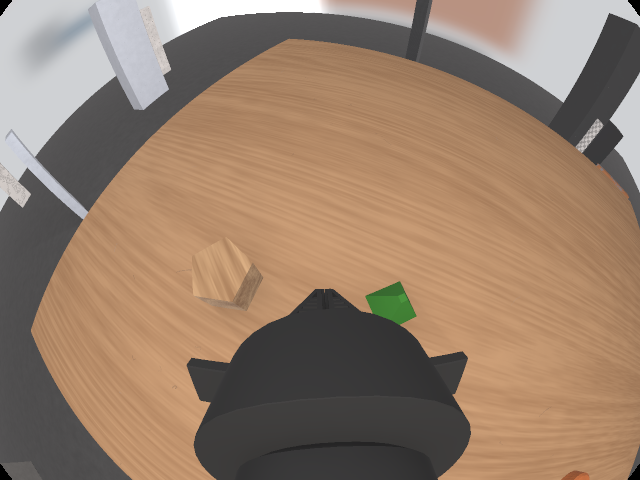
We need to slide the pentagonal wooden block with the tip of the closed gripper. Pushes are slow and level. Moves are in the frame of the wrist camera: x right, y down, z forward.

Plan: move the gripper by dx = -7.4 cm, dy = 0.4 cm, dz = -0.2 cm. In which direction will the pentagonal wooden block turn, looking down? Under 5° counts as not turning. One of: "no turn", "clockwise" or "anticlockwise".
clockwise

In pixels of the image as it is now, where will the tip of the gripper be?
(222, 299)

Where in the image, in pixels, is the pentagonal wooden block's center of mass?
(226, 277)

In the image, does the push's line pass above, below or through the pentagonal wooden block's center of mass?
Below it

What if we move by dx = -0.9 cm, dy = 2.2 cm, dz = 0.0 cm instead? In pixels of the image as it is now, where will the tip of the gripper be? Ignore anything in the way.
(311, 326)

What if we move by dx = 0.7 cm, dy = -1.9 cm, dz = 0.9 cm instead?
(333, 268)
